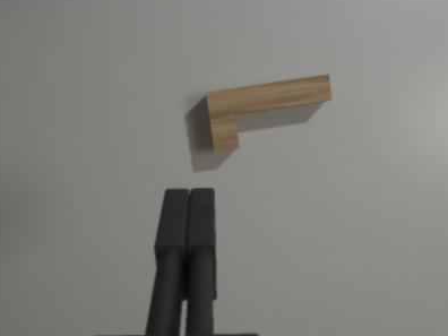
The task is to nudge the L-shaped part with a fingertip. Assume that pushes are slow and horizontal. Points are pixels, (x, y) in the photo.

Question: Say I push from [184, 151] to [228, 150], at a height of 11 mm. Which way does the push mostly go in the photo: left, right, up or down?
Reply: right

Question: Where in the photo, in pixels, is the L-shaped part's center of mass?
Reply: [257, 105]

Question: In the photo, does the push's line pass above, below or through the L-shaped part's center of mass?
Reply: Below it

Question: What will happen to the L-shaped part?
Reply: It slides, and turns counterclockwise by about 15° (seen from above).
